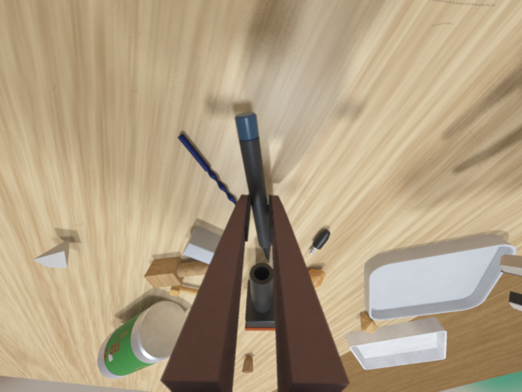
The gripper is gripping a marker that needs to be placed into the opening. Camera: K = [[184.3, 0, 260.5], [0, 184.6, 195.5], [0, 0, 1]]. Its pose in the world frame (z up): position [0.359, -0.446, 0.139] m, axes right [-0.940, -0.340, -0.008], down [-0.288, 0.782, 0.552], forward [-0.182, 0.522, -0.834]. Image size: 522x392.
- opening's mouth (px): (261, 273)
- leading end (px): (268, 262)
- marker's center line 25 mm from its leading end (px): (265, 244)
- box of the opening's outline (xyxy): [253, 266, 269, 280]
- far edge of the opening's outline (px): (261, 266)
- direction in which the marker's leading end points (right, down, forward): [0.12, 0.82, 0.56]
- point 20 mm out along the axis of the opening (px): (261, 259)
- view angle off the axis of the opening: 34°
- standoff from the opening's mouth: 6.9 mm
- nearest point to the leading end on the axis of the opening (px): (261, 268)
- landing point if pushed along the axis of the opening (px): (268, 266)
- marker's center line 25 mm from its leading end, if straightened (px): (268, 244)
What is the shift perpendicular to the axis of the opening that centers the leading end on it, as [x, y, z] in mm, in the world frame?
[6.2, 2.3, 6.8]
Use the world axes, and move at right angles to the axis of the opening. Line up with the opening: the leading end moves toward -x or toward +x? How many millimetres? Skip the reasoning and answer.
+x, 6.2 mm
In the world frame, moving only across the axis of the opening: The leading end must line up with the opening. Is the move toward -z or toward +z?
+z
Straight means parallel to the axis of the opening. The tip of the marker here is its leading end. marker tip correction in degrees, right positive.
-6
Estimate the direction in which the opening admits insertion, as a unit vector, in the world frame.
[-0.35, 0.94, 0.00]
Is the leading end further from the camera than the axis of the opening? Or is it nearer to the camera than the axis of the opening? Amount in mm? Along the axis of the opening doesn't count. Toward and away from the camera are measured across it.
further, 6.9 mm
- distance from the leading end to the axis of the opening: 9.5 mm
